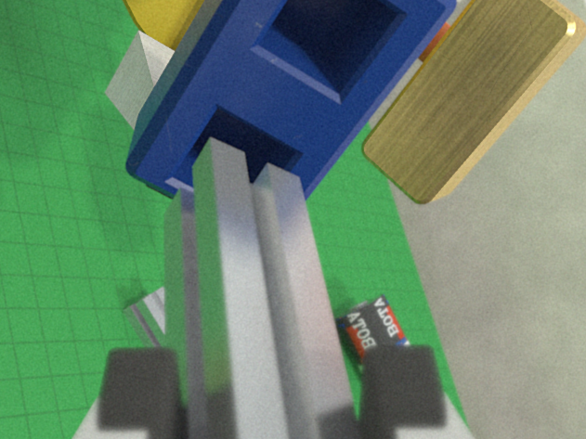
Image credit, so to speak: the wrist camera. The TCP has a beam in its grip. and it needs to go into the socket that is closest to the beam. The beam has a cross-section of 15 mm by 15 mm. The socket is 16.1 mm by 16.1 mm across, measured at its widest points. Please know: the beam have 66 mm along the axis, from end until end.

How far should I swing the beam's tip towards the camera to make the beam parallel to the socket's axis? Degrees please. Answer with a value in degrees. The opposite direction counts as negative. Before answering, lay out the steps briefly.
If it were straight, the beam would be seen about 32° from end-on
It's seen about 35° from end-on
Its tail end leans 35 - 32 = 3° further from the camera, so its tip points nearer to the camera
=> -3

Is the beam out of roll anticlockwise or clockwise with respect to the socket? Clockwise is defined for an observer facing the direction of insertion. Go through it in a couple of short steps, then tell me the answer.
Across its tip, its midline runs from [186, 177] to [273, 214]
Matched to the socket, that would run from [187, 175] to [272, 215]
So it's rolled about 2° anticlockwise
=> Anticlockwise

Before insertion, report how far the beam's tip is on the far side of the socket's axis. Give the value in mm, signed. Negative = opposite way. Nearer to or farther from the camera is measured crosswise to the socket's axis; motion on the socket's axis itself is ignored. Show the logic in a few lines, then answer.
Tip at [230, 196], socket at [233, 167]
Gap along the axis ≈ 21.9 mm
Pushed straight in, it lands at [234, 128]
Its miss has a component of 39.3 px nearer to the camera
Scale that way ≈ 5.09 px/mm
Offset = 39.3 / 5.09 = 7.7 mm
=> -7.7

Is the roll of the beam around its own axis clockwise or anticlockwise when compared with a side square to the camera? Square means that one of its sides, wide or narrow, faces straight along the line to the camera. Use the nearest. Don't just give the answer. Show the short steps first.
Across its tip, its midline runs from [186, 177] to [273, 214]
Square to the camera, that would run from [181, 201] to [280, 190]
So it's rolled about 35° clockwise
=> Clockwise

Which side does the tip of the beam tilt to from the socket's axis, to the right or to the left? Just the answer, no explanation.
Left

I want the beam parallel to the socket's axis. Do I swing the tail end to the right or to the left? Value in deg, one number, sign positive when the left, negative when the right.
5

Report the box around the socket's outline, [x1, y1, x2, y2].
[171, 110, 296, 219]

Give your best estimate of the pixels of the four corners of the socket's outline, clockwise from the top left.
[217, 110], [296, 155], [248, 219], [171, 180]

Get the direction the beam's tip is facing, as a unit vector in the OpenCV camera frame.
[-0.09, -0.65, 0.75]

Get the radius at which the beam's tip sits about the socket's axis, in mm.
7.7
